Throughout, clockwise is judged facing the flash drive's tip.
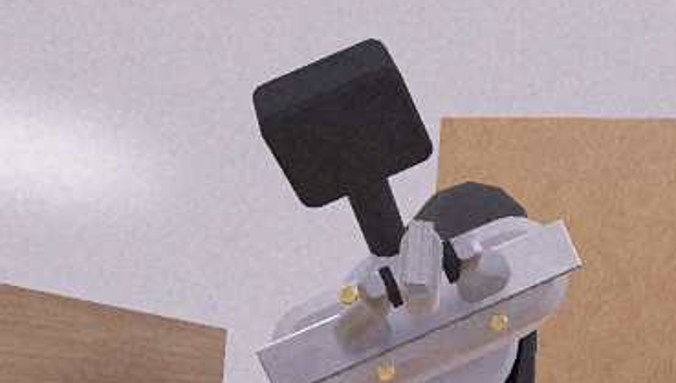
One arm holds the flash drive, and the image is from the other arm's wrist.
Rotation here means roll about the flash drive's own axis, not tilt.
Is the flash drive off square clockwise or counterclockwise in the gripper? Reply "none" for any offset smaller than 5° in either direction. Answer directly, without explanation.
clockwise
